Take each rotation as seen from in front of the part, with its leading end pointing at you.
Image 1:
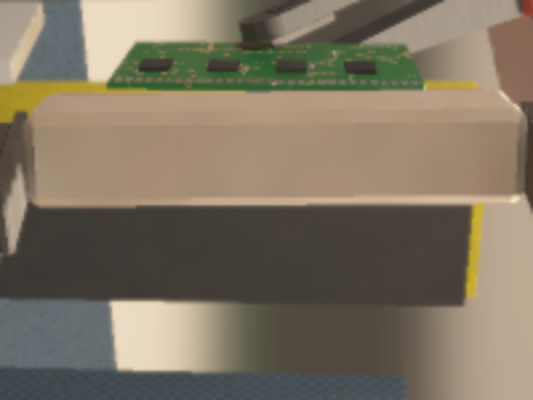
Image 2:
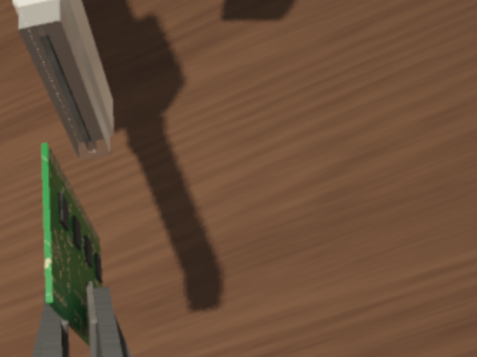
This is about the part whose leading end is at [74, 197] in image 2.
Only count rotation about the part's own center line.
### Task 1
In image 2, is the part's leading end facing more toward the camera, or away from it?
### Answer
away

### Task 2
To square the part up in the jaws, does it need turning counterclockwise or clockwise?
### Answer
counterclockwise

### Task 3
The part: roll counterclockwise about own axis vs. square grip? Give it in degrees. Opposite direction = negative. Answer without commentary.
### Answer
-15.2
